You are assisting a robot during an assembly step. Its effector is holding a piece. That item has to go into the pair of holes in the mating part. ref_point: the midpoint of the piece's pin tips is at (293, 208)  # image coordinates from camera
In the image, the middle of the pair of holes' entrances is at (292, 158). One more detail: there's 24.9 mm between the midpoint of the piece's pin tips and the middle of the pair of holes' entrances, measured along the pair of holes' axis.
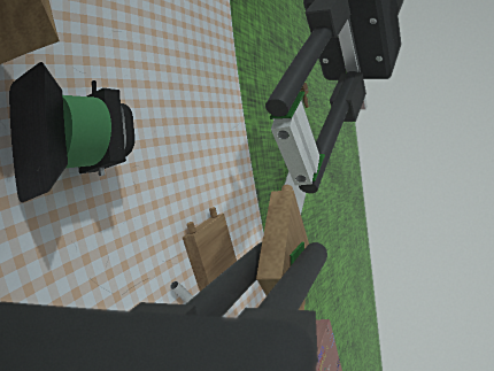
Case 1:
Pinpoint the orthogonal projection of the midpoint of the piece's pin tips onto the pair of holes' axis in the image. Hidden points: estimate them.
(285, 192)
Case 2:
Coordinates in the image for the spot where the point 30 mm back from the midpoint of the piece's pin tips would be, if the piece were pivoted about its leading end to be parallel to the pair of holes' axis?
(285, 256)
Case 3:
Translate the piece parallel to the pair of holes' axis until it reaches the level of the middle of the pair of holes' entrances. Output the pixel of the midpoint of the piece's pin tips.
(300, 175)
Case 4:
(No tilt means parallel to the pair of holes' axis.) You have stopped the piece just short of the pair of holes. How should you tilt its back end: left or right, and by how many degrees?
Left, 2°
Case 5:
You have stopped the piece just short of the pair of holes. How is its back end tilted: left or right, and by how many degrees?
Right, 2°
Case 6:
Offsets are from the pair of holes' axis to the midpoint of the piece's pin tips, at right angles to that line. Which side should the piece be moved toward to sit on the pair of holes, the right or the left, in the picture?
left
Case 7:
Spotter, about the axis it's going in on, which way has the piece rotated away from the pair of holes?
Clockwise
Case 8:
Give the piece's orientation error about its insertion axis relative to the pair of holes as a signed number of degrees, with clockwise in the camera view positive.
6°
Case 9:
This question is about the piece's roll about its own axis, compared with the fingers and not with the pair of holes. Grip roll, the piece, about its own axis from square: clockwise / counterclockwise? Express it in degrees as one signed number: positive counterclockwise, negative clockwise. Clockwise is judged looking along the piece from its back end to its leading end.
0
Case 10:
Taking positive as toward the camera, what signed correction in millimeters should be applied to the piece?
+12.2 mm
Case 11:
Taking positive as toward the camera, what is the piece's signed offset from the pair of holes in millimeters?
-12.2 mm
